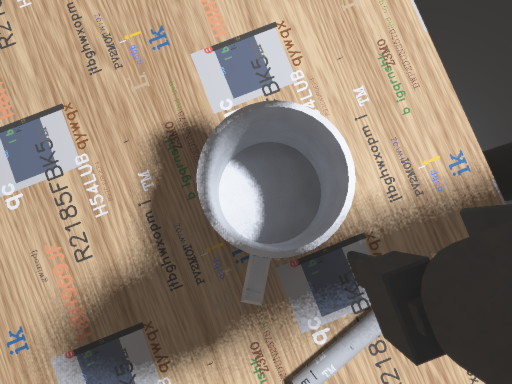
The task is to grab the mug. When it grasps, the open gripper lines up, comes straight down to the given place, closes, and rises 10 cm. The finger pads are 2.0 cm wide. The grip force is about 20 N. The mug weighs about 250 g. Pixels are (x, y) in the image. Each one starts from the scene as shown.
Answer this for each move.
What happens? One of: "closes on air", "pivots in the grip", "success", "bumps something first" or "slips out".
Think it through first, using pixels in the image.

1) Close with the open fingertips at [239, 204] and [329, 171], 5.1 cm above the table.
Way in: a finger hits the mug at [354, 173].
Answer: bumps something first

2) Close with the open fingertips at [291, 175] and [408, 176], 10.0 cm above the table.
Way in: clear.
Between the pads: nothing. They close 0.4 cm short of it.
Answer: closes on air
